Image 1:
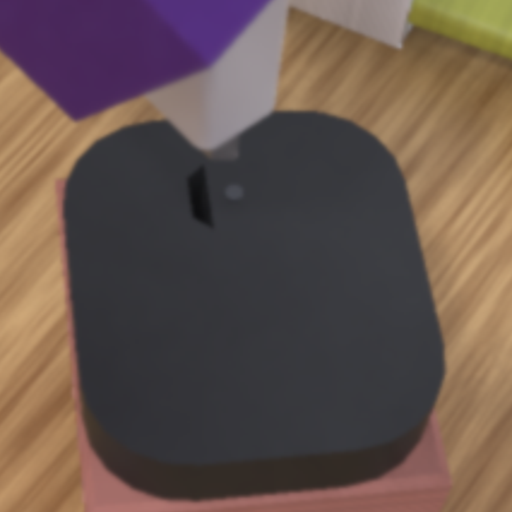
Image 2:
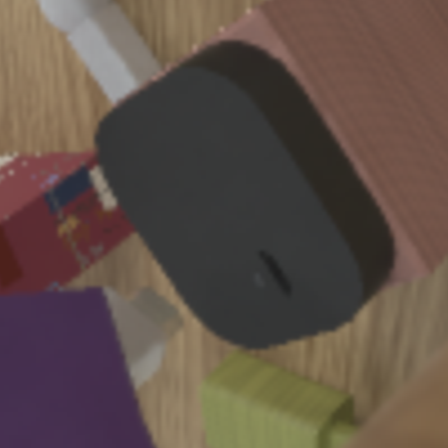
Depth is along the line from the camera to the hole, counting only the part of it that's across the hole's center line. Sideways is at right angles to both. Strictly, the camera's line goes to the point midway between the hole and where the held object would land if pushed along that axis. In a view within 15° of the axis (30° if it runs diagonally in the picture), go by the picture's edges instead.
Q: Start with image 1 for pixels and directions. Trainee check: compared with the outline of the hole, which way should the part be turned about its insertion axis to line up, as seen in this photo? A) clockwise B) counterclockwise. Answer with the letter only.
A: A

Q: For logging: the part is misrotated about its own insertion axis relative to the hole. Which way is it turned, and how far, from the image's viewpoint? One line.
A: counterclockwise 33 degrees

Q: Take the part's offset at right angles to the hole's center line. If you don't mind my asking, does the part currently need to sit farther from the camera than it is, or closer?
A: farther

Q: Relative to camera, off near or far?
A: Near
